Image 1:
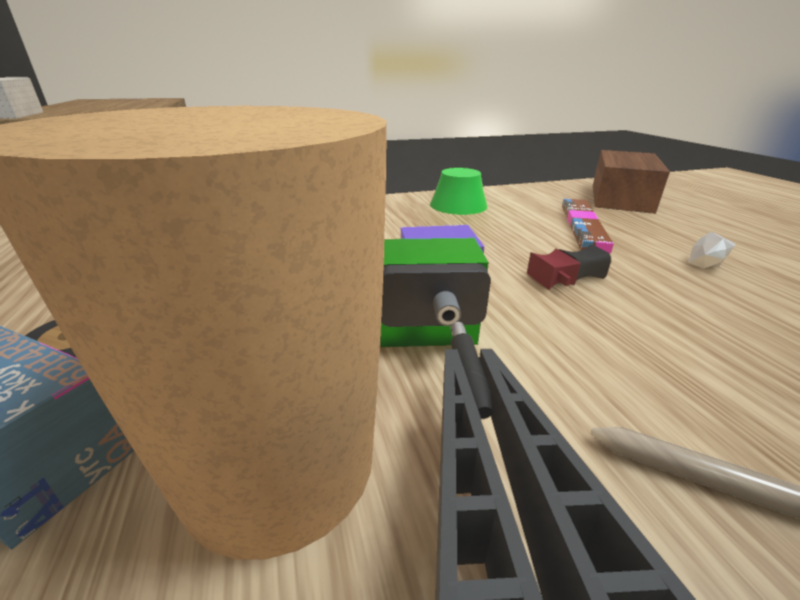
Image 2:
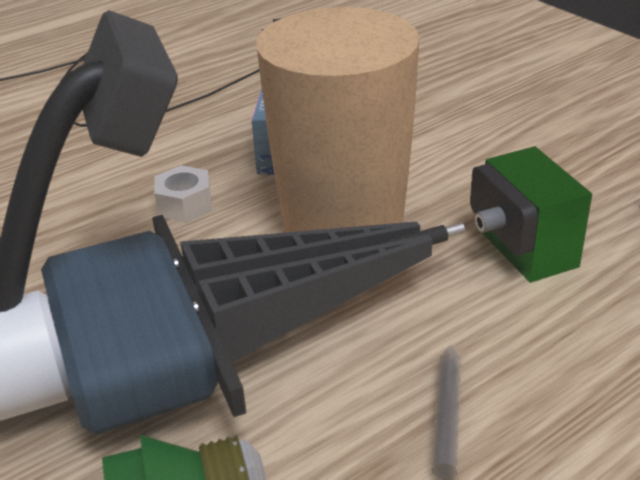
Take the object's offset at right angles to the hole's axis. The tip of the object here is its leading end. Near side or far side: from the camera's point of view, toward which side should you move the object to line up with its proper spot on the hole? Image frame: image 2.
Far side
